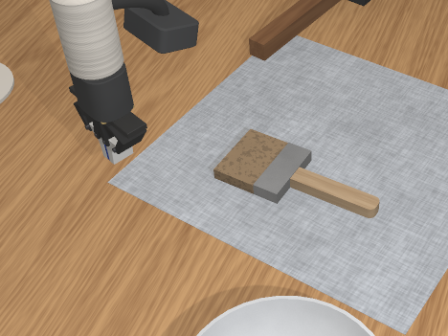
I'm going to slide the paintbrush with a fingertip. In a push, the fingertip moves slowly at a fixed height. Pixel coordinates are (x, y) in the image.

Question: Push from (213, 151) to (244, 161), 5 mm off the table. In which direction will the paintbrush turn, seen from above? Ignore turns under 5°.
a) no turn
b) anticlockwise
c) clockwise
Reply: a
